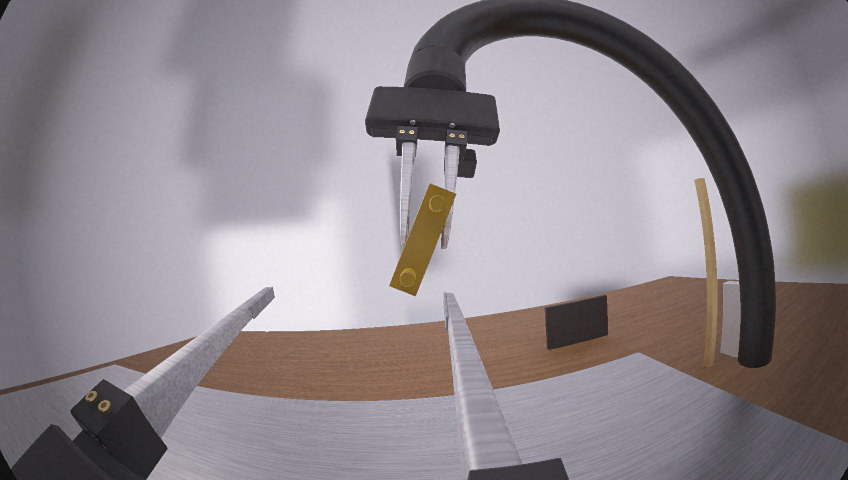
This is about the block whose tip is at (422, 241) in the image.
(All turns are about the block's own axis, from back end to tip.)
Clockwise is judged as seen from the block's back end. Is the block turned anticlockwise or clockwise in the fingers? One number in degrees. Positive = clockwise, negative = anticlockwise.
-18
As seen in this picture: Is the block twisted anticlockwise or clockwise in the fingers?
clockwise
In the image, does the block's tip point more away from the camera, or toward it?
toward
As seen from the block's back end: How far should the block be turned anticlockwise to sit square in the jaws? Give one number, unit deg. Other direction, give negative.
-18
